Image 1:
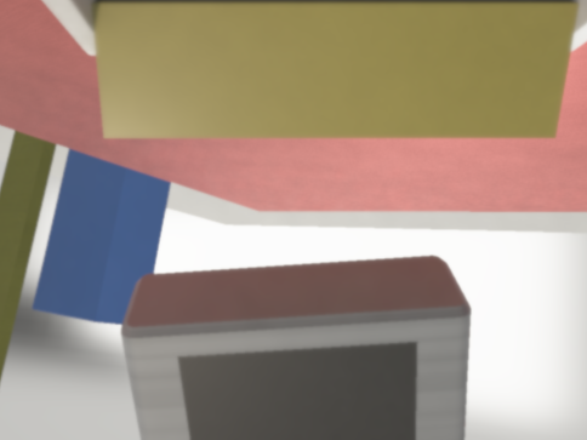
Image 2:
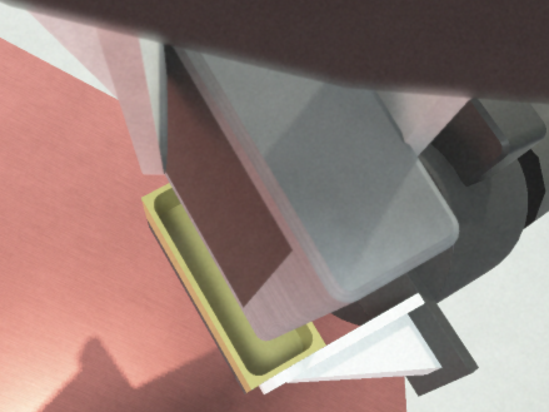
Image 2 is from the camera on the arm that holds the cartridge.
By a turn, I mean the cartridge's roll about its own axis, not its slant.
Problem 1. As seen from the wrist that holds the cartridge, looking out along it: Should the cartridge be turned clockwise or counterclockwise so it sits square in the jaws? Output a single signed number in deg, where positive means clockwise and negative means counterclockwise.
29.2
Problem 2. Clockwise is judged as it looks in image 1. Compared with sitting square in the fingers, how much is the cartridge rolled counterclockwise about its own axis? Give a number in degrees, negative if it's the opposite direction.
-29.2
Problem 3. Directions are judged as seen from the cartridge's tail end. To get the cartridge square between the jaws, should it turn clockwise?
Yes
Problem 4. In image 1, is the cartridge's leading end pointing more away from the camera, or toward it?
Toward
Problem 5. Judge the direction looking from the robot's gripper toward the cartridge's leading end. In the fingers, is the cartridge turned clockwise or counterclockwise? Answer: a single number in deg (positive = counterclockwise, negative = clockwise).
29.2
